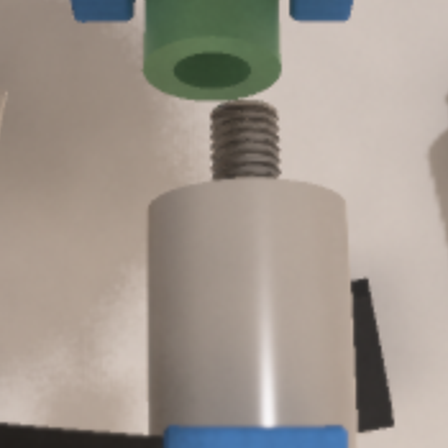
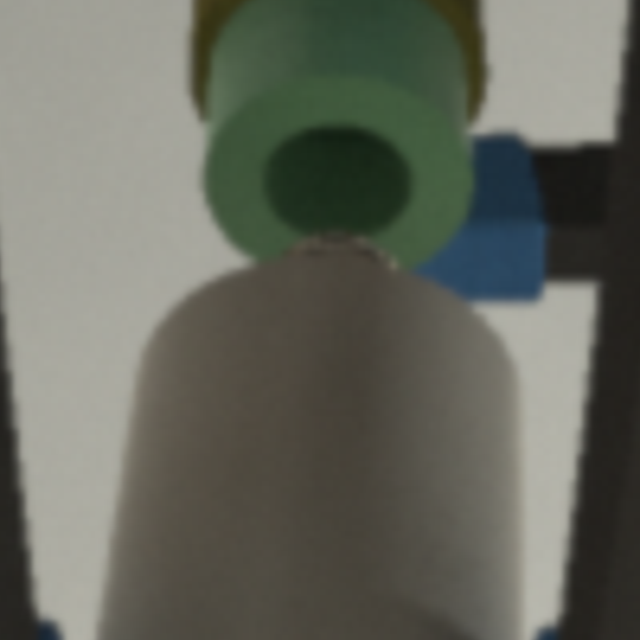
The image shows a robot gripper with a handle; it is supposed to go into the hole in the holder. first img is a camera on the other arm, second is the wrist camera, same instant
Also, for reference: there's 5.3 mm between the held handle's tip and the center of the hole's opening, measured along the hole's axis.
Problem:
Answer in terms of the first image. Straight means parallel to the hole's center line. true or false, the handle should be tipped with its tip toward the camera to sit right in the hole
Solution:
false
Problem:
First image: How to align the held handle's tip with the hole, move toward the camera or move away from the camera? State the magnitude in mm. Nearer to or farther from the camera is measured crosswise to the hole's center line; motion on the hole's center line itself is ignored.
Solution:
0 mm
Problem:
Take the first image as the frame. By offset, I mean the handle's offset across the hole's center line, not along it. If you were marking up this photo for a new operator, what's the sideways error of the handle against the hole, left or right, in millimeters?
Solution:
Right, 4 mm
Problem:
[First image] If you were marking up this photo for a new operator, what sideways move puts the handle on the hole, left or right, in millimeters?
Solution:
Left, 4 mm
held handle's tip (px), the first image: [244, 112]
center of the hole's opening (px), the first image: [212, 71]
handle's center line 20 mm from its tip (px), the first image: [249, 284]
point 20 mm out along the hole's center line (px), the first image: [212, 235]
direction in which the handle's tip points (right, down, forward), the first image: [-0.02, -0.96, 0.29]
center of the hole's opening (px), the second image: [337, 183]
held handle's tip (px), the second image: [337, 280]
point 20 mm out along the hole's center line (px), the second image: [336, 387]
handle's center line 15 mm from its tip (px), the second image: [325, 442]
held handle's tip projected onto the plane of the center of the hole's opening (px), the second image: [338, 230]
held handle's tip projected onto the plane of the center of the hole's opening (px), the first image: [243, 71]
